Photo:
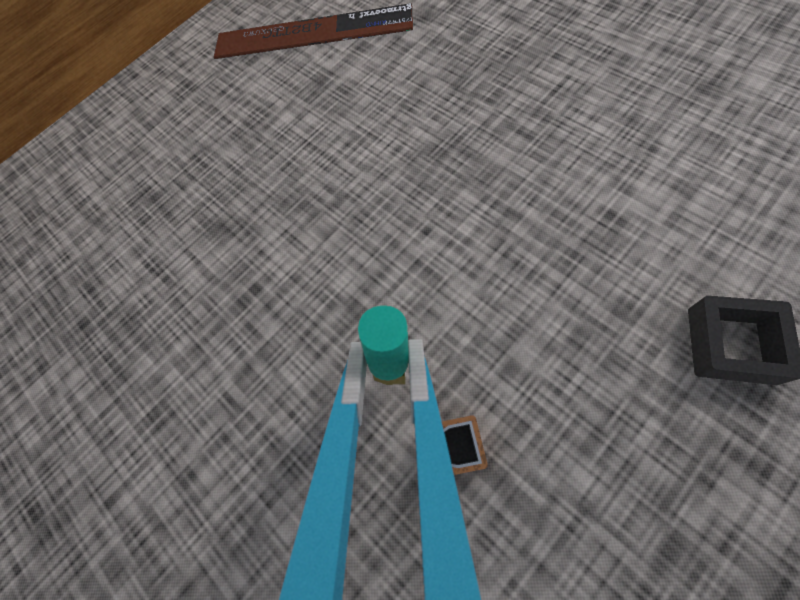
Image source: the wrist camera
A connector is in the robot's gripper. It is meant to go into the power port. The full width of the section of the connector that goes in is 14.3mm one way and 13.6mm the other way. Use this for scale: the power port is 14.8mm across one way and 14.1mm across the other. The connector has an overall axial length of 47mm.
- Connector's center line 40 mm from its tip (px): x=384, y=335
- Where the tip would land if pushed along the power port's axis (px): x=390, y=370
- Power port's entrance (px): x=457, y=445
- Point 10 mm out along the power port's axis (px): x=456, y=444

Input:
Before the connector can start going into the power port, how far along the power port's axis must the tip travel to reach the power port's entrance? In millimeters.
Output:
Hard to tell when looking along the axis: roughly 0 to 12 mm. A look from the side would help.

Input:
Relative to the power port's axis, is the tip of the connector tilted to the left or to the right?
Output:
Left

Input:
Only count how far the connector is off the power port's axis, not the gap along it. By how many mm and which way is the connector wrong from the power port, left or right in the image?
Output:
27.9 mm left
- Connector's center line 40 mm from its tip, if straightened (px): x=371, y=343

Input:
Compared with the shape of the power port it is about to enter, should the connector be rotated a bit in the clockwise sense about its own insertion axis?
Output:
No

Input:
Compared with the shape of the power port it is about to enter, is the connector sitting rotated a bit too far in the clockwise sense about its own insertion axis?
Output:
Yes

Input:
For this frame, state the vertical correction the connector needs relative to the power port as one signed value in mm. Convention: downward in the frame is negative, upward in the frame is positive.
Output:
-32.1 mm

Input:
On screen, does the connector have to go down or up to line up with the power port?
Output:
Down
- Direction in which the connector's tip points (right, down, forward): [0.03, 0.44, 0.90]
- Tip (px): x=389, y=369

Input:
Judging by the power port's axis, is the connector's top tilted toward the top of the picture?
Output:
Yes

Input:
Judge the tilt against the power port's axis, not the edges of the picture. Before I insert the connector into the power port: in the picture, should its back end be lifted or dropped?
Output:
Dropped
